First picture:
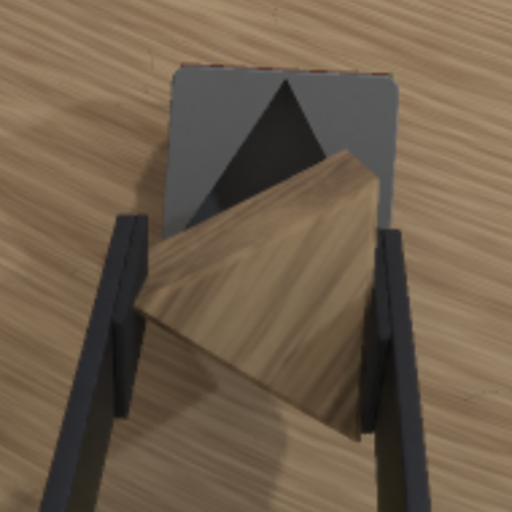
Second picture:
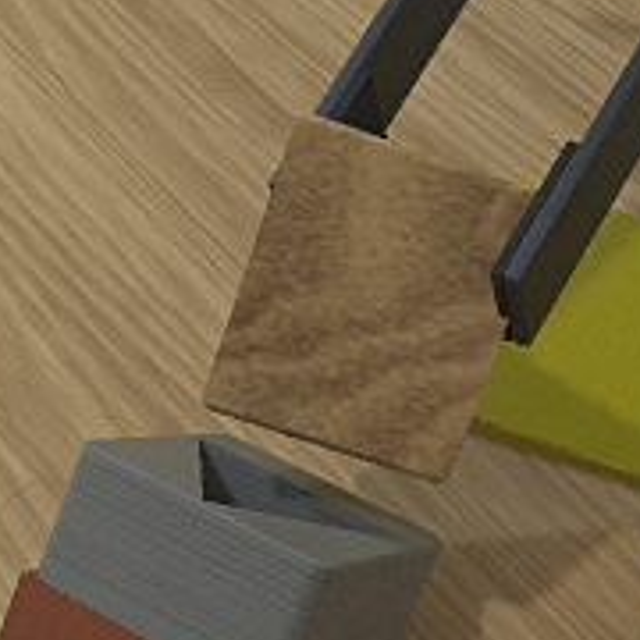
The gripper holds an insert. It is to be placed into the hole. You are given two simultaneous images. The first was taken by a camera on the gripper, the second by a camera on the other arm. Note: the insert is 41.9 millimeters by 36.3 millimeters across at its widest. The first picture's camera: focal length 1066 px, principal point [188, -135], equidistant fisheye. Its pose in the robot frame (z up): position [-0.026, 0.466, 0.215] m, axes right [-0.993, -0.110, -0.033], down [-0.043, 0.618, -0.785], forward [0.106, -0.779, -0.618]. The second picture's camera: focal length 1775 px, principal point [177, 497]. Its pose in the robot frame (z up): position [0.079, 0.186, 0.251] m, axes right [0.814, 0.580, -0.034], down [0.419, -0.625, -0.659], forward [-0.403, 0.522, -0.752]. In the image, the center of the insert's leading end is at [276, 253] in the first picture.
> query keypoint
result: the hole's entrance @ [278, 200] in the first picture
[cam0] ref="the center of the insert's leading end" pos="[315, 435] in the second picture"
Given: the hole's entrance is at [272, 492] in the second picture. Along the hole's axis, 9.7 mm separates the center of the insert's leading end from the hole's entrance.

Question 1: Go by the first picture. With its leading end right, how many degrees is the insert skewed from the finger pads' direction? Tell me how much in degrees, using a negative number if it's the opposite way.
-2

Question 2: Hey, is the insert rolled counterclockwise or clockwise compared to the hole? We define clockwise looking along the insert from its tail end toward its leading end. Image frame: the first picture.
Clockwise

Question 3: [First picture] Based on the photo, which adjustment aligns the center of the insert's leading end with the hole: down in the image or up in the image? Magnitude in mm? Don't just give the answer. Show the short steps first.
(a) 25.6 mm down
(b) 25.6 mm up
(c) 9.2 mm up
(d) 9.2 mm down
Leading end at [276, 253], hole at [278, 200]
Gap along the axis ≈ 9.7 mm
Pushed straight in, it lands at [276, 245]
Its miss has a component of 45.0 px down in the image
Scale that way ≈ 4.88 px/mm
Offset = 45.0 / 4.88 = 9.2 mm
Answer: c

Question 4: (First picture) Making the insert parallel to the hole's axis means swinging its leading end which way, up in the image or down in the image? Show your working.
Leading end at [276, 253]
30 mm back along its center line: [283, 288]
If it were straight, that would be at [273, 281]
The difference has a component of 6.6 px down in the image
At about 5.88 px/mm, that's 6.6 / 5.88 = 1.1 mm
Its tail end leans asin(1.1 / 30) = 2° that way, so its leading end points up in the image
Answer: Down
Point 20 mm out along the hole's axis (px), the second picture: [317, 378]
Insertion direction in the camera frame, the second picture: [-0.35, 0.91, 0.24]
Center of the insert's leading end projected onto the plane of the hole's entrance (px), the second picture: [293, 488]

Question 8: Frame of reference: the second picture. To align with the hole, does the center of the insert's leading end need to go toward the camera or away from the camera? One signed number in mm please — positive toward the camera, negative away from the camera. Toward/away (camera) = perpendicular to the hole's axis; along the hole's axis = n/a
8.7

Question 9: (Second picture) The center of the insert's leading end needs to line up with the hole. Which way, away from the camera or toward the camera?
Toward

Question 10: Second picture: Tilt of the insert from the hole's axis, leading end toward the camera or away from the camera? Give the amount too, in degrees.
3° toward

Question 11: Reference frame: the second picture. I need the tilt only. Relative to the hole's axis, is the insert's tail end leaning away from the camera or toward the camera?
Away
